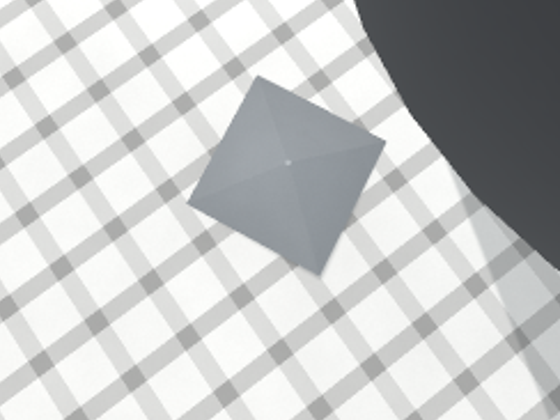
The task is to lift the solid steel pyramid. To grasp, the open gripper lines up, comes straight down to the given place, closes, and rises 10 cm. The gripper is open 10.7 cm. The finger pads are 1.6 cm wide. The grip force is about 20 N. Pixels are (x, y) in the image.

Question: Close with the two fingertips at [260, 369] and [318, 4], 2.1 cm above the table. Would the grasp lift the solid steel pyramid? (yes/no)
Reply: no
